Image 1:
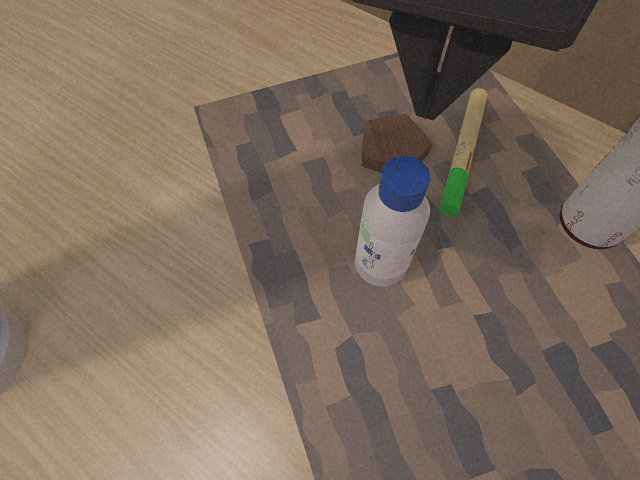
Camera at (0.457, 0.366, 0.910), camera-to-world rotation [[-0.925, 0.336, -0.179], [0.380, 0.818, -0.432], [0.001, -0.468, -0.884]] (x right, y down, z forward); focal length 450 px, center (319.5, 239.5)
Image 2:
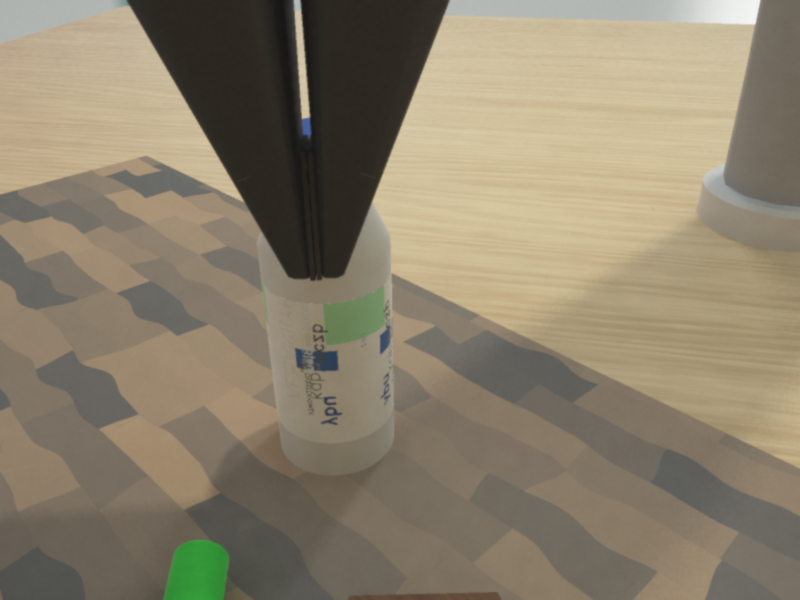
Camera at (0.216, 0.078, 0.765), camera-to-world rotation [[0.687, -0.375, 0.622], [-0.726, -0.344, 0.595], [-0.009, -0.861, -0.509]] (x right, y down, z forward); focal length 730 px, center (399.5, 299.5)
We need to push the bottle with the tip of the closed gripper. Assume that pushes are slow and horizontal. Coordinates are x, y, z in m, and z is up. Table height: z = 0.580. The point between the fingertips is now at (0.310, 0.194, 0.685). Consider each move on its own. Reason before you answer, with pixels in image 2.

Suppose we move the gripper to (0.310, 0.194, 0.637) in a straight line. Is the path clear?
Path of the gripper's tip: (317, 270) to (329, 428)
Height above the table: 0.105 m to 0.057 m
Nothing is in the way.
Answer: Yes.

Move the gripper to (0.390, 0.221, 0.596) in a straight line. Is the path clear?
Path of the gripper's tip: (317, 270) to (444, 378)
Height above the table: 0.105 m to 0.016 m
After 0.054 m, a finger hits the bottle at (318, 146).
Answer: No

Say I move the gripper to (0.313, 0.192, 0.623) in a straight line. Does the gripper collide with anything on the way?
Path of the gripper's tip: (317, 270) to (345, 467)
Height above the table: 0.105 m to 0.043 m
Nothing is in the way.
Answer: No
